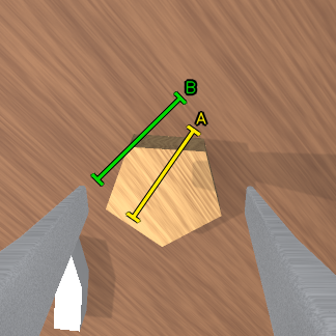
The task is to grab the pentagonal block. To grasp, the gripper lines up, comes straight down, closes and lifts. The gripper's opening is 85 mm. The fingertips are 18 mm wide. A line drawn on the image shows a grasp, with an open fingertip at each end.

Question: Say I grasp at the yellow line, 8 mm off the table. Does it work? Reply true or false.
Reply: true
